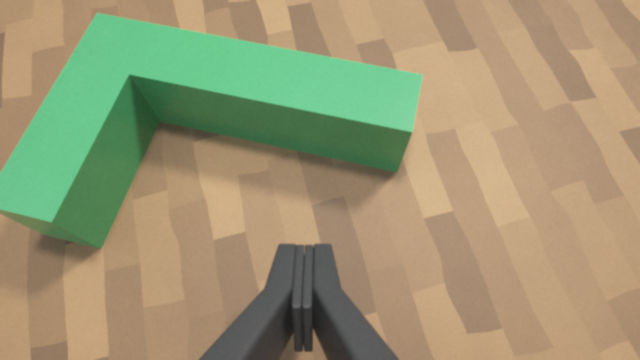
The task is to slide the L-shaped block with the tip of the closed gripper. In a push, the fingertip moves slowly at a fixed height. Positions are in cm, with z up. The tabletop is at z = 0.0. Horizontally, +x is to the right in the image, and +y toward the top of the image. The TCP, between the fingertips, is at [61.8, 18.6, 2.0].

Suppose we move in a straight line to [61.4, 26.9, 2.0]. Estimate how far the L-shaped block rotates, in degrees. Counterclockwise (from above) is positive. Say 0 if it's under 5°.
35
